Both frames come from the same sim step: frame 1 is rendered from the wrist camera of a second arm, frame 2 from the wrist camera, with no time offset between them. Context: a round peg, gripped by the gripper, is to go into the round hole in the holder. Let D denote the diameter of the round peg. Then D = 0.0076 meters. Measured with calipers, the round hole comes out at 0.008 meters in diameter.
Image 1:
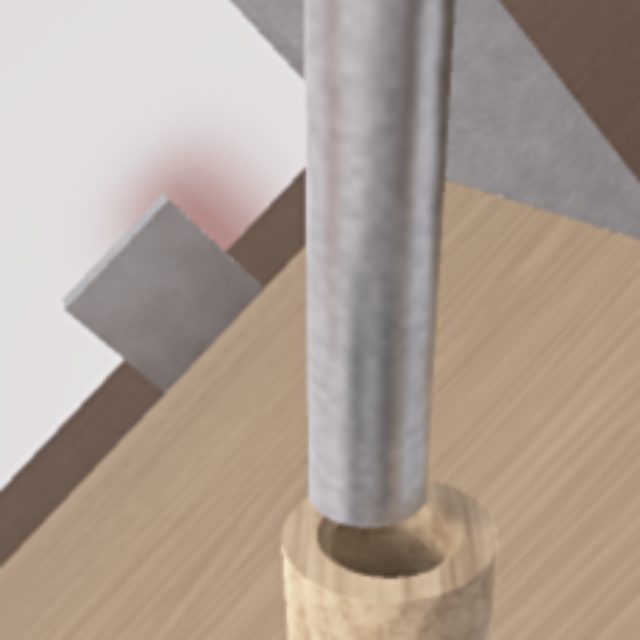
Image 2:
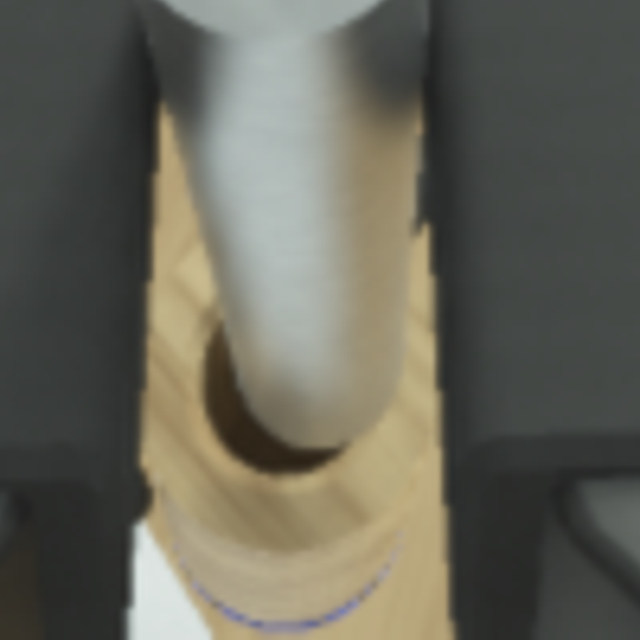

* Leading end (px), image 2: [320, 353]
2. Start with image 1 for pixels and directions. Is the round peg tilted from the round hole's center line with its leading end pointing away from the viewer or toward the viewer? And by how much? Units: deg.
0°
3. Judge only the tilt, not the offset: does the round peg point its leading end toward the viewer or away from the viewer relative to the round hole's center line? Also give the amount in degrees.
0°
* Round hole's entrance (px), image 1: [389, 532]
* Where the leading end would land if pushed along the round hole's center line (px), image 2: [319, 364]
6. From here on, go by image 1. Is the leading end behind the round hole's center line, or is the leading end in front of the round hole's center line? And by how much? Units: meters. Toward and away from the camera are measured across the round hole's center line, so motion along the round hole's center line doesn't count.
0.0007 m behind
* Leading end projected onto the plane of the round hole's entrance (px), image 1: [368, 526]
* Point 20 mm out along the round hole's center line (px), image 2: [285, 281]
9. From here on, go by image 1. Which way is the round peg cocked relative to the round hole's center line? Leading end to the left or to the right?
Left
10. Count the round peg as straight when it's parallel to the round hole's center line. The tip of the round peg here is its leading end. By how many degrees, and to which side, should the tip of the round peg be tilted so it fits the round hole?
2° to the right
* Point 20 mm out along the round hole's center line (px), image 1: [390, 239]
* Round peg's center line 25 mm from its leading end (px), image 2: [309, 235]
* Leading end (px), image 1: [368, 492]
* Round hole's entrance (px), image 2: [286, 375]
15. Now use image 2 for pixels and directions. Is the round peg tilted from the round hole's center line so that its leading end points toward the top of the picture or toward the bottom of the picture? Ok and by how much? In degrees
1° up
